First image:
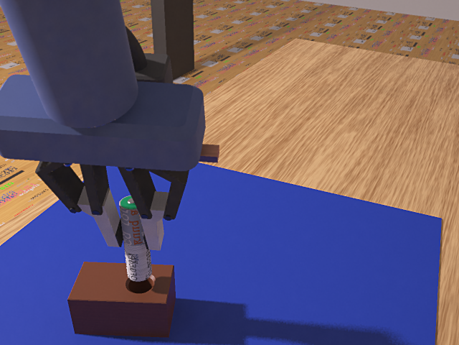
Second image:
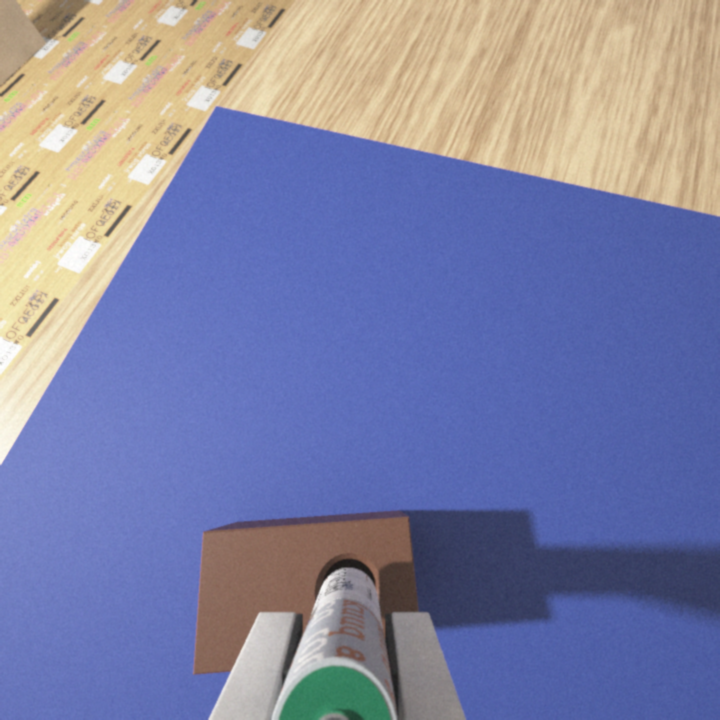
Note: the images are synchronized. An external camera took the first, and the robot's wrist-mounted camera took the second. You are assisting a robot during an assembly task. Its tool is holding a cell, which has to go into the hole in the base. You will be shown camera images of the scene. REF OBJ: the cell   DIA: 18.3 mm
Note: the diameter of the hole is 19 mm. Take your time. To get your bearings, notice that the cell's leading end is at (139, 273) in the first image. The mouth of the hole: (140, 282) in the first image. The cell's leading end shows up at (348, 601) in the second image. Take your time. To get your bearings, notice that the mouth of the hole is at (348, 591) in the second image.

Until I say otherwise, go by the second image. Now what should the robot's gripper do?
It's lined up and straight, so push it straight in.
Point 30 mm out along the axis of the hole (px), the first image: (137, 252)
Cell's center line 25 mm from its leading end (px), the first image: (137, 247)
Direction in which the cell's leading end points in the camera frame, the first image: [-0.02, 0.86, 0.52]
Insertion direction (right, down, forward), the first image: [-0.02, 0.85, 0.52]
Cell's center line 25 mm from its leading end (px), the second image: (345, 631)
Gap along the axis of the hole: 10.0 mm
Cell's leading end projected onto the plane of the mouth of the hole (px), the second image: (349, 592)
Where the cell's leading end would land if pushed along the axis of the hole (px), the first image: (140, 282)
